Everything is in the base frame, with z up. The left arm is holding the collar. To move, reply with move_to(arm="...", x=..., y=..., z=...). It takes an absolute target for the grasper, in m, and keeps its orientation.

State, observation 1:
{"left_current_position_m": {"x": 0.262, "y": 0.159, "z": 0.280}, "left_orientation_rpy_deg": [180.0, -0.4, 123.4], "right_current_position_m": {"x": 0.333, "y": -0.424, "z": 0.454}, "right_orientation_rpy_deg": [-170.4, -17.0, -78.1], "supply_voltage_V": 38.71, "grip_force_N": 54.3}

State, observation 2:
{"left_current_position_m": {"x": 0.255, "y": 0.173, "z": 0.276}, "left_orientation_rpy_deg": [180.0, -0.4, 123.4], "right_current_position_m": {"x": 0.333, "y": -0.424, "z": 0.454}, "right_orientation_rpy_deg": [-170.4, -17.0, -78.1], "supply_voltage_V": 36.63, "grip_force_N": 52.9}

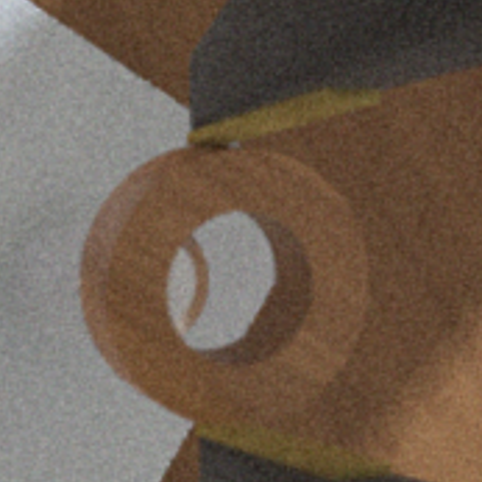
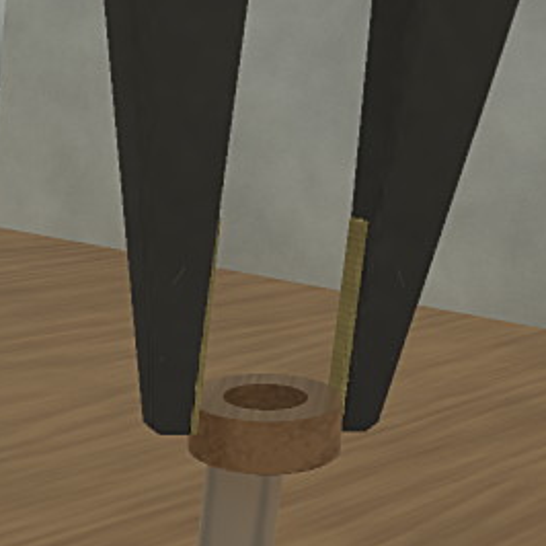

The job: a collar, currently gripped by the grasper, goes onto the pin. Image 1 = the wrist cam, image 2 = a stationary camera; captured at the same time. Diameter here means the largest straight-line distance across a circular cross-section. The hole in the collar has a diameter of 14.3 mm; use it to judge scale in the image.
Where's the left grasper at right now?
{"x": 0.255, "y": 0.173, "z": 0.276}

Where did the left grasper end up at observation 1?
{"x": 0.262, "y": 0.159, "z": 0.280}
